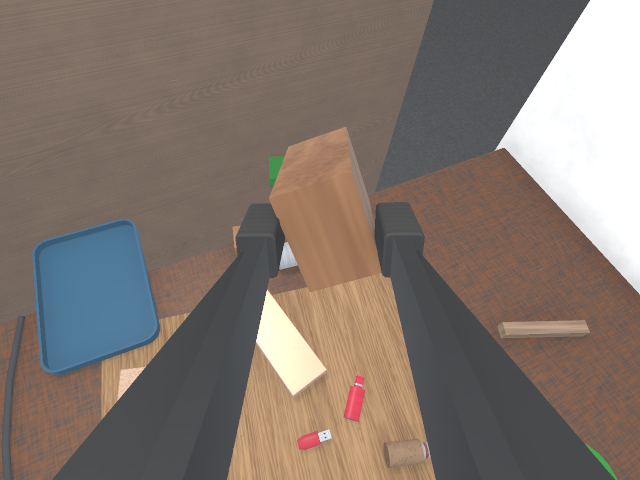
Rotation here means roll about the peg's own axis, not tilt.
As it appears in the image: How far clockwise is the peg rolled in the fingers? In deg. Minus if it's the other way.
-18
